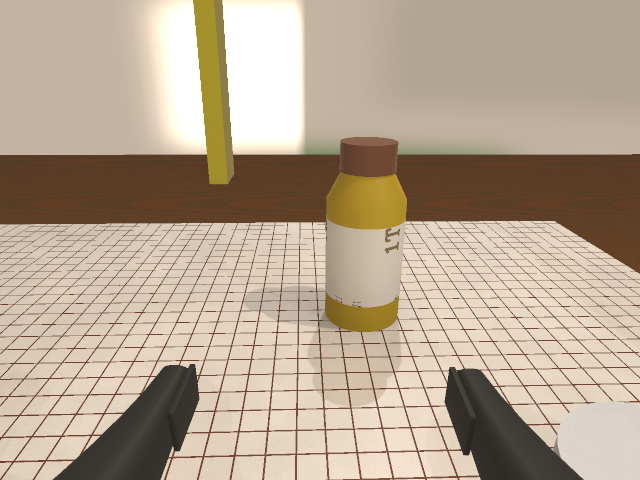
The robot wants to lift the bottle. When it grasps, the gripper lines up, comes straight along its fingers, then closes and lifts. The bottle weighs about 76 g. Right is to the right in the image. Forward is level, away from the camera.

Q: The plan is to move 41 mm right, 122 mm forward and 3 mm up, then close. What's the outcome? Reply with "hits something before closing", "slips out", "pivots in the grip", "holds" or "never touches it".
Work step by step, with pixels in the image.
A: Open fingertips: [341, 215] and [463, 216]
Their height above the table: 59 mm
Way in: a finger hits the bottle at [340, 232].
Answer: hits something before closing

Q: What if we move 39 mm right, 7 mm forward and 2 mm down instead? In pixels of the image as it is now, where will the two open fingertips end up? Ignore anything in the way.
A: [350, 369] and [583, 371]

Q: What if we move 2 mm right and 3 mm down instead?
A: [207, 390] and [454, 393]

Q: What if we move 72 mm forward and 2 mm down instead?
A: [244, 264] and [397, 266]
